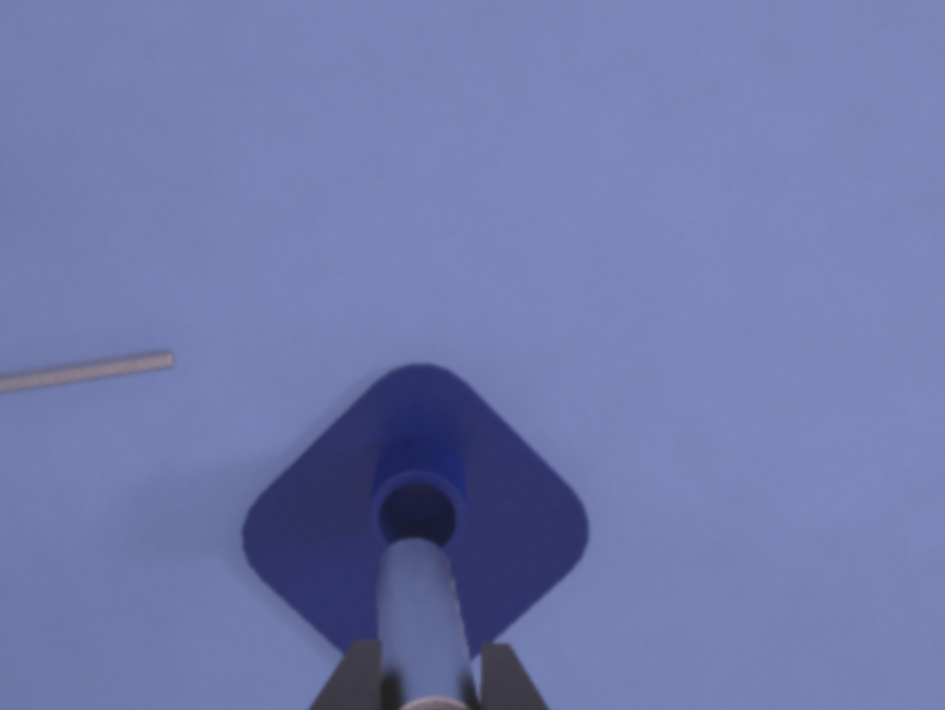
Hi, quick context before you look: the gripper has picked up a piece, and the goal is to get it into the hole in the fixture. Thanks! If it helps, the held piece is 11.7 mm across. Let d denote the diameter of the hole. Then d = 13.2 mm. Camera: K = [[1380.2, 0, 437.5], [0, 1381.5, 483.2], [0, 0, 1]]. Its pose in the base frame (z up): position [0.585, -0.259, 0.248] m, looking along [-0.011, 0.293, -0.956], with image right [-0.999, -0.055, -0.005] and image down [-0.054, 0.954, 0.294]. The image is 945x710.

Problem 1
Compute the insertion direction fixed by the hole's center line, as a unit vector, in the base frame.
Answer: [0.00, 0.00, -1.00]
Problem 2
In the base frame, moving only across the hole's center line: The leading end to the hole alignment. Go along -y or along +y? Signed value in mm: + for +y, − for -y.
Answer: -1.1
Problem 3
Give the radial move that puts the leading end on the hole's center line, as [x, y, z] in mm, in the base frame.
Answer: [-0.1, -1.1, 0.0]
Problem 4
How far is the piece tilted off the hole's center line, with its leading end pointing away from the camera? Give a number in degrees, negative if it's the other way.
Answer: 3
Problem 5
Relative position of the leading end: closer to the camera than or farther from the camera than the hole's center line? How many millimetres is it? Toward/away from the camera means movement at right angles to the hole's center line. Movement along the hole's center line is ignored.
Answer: 1.1 mm farther
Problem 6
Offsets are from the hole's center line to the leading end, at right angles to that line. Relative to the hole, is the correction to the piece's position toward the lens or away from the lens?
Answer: Toward the lens
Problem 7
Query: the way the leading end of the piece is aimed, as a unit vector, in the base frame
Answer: [0.06, 0.05, -1.00]
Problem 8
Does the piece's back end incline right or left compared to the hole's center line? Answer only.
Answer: right
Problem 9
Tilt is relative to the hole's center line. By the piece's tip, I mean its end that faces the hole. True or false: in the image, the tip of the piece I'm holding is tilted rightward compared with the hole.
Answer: False
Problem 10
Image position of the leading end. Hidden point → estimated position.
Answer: (413, 574)
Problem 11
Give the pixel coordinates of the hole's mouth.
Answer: (417, 519)
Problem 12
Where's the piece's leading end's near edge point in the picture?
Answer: (415, 538)
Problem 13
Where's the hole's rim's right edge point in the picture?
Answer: (456, 522)
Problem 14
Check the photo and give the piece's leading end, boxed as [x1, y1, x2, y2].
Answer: [375, 538, 451, 610]
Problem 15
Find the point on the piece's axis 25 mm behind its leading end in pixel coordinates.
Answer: (420, 632)
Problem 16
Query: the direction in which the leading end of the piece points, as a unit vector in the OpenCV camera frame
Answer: [-0.06, -0.25, 0.97]
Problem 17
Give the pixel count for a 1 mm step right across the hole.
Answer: 5.9
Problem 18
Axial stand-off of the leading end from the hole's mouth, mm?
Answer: 23.1 mm
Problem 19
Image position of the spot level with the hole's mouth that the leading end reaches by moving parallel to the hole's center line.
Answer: (416, 526)
